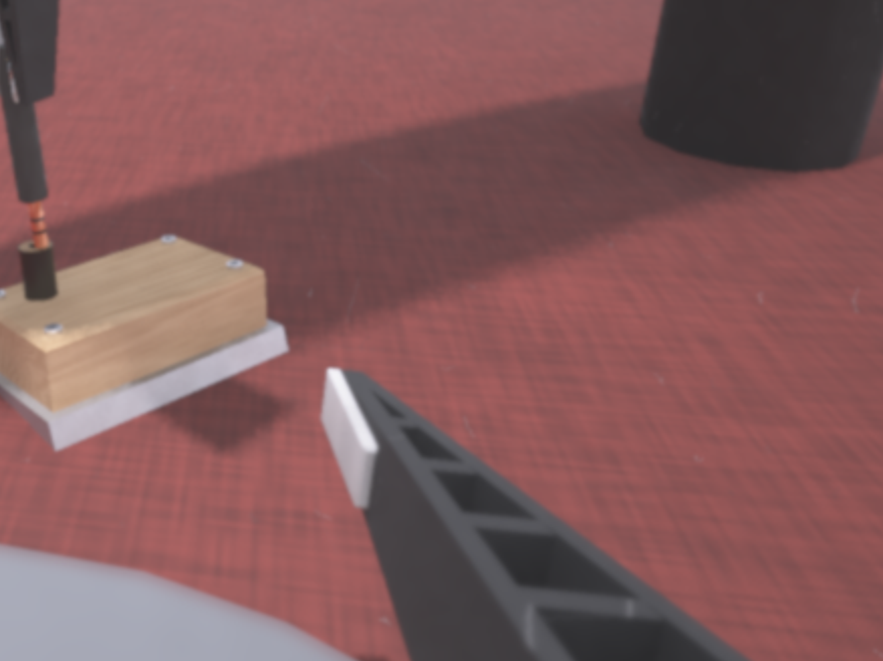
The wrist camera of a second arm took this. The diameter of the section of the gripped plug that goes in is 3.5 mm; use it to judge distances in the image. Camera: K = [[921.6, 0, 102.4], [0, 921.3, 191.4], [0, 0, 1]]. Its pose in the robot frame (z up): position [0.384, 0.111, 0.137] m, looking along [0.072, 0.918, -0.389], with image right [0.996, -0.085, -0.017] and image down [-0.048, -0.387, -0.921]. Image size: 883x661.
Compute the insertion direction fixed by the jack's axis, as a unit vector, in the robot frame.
[0.07, -0.12, -0.99]

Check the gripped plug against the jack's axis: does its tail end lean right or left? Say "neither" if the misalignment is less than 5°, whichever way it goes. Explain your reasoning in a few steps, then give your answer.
Tip at (41, 246)
30 mm back along its center line: (23, 136)
If it were straight, that would be at (27, 131)
The difference has a component of 4.9 px left
At about 4.11 px/mm, that's 4.9 / 4.11 = 1.2 mm
Its tail end leans asin(1.2 / 30) = 2° that way, so its tip points right
Answer: neither

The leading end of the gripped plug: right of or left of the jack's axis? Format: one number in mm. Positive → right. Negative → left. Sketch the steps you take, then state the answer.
Tip at (41, 246), jack at (35, 245)
Gap along the axis ≈ 0.3 mm
Pushed straight in, it lands at (41, 247)
Its miss has a component of 5.9 px right
Scale that way ≈ 3.92 px/mm
Offset = 5.9 / 3.92 = 1.5 mm
Answer: 1.5

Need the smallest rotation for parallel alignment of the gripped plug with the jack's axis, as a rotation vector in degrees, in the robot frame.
[-7, 2, -1]

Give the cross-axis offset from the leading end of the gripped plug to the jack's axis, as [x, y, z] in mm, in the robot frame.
[-1.6, 2.0, -0.3]

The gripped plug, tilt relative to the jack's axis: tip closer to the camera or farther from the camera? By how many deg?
Farther, 7°

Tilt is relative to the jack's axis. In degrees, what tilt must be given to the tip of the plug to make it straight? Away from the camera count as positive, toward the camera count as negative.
-7°

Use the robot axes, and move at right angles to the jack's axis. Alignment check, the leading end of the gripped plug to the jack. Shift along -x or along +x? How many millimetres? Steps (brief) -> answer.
Move right ≈ -1.5 mm, along [1.00, 0.03, 0.06]
Move farther from the camera ≈ 2.1 mm, along [-0.02, 0.99, -0.12]
x: -1.5 × 1.0 + 2.1 × -0.02 = -1.5 mm
Answer: -x, 1.5 mm
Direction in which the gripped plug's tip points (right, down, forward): [0.12, 0.91, 0.40]
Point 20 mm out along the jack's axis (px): (26, 170)
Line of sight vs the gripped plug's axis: 63°
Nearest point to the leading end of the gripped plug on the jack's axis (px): (35, 244)
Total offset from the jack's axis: 2.6 mm
